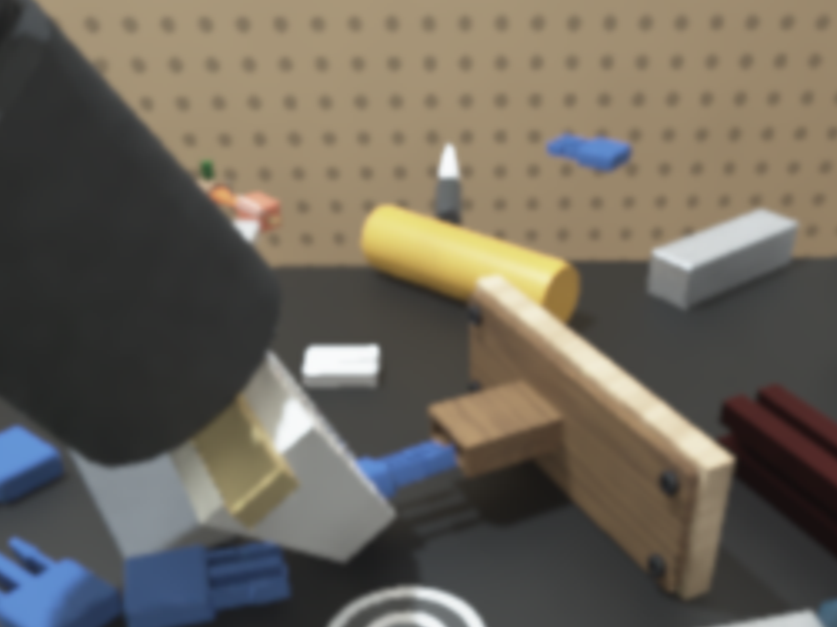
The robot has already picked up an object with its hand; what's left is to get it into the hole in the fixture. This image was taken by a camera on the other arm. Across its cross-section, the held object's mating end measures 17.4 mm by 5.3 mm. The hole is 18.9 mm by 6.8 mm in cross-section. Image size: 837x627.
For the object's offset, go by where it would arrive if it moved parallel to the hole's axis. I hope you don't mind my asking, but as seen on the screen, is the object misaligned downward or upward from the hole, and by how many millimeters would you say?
Downward, 2.7 mm

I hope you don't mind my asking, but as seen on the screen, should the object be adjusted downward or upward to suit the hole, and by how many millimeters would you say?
Upward, 2.7 mm

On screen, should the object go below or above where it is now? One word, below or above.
above
